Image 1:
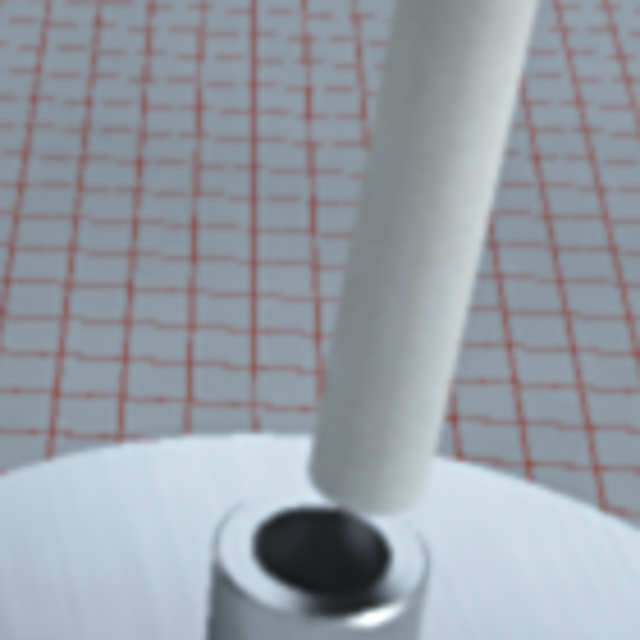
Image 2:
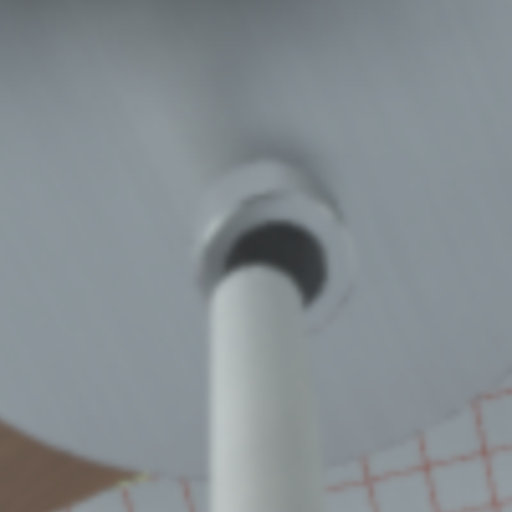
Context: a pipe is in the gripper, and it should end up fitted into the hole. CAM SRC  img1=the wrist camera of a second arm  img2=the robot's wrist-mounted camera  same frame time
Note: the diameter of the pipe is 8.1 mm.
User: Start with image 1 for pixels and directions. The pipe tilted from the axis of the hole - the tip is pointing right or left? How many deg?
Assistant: left, 4 degrees
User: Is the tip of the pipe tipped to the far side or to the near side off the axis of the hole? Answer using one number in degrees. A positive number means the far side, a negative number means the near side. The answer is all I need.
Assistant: 1
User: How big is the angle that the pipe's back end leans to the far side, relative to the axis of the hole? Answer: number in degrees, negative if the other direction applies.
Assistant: -1
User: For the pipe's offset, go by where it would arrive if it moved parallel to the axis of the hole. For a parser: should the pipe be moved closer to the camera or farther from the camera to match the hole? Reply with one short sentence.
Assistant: It should be moved closer to the camera.
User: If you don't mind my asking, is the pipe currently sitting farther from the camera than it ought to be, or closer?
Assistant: farther
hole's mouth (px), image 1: [321, 549]
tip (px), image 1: [366, 477]
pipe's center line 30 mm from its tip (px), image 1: [446, 94]
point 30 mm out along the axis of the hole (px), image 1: [364, 173]
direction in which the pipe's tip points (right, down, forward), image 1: [-0.09, 0.83, 0.56]
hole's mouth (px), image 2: [276, 270]
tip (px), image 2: [257, 309]
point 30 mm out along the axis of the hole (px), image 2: [313, 401]
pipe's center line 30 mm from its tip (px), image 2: [266, 451]
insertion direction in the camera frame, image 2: [-0.04, -0.38, 0.92]
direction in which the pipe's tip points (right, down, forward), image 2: [0.03, -0.38, 0.92]
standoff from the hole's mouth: 6 mm
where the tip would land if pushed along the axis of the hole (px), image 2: [252, 287]
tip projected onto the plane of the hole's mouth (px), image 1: [358, 542]
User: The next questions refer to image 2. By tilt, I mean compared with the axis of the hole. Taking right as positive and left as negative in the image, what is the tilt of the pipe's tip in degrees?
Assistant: 4°
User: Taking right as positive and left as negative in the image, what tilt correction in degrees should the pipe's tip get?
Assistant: -4°
